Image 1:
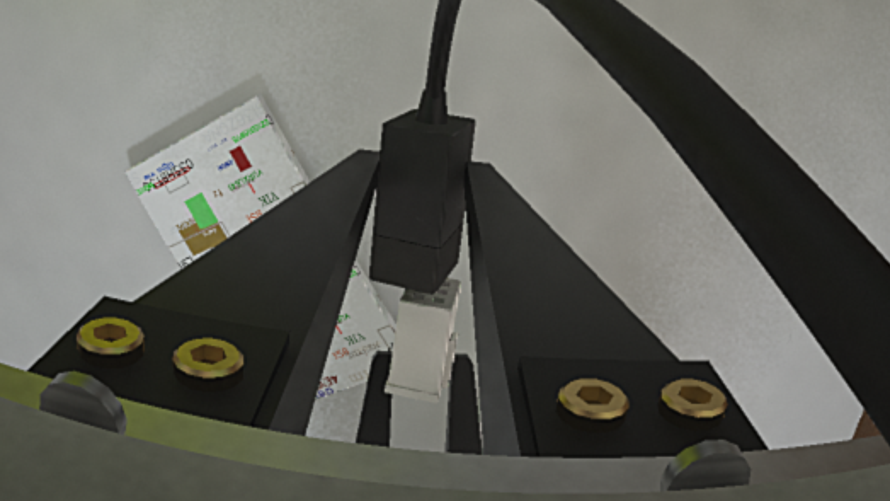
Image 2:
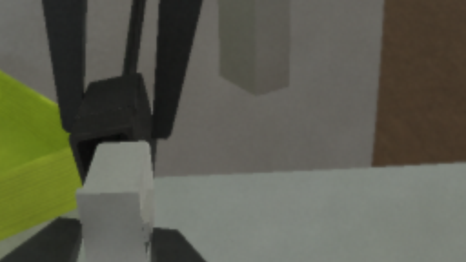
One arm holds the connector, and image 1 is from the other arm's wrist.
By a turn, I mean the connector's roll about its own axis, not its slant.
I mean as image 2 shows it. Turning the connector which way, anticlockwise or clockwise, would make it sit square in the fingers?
Clockwise

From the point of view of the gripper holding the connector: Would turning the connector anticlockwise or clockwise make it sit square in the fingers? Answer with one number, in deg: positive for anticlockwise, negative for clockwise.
-12

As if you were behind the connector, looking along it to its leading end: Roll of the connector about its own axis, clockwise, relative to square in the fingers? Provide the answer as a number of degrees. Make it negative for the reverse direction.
-12
